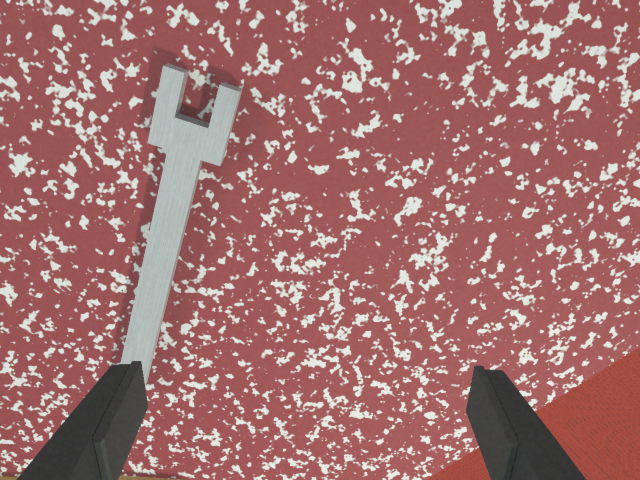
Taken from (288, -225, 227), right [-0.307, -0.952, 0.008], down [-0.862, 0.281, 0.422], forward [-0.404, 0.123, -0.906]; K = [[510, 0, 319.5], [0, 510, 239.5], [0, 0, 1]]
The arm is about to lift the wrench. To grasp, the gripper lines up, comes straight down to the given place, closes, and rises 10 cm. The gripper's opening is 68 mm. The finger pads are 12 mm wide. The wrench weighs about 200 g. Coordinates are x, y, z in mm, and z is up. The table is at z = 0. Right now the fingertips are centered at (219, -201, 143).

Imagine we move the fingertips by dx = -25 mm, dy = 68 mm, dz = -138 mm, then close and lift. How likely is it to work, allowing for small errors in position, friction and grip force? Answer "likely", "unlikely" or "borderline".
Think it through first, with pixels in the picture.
Open fingertips: (127, 265) and (266, 267)
Their height above the table: 6 mm
Way in: clear.
The fingers overlap it by 3 mm from their tips.
Width at the pads: 15 mm
Once gripped, the pads press on it about 5° from head-on.
Weight: about 200 g
Center of mass: (165, 241), 13 mm horizontally from the middle of where it's gripped
The pads can hold that.
Answer: likely

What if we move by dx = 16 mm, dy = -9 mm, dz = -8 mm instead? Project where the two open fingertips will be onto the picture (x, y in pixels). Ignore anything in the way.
(159, 288) and (484, 293)

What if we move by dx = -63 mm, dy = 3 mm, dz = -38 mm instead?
(258, 450) and (465, 453)

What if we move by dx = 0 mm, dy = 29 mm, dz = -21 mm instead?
(68, 355) and (336, 359)
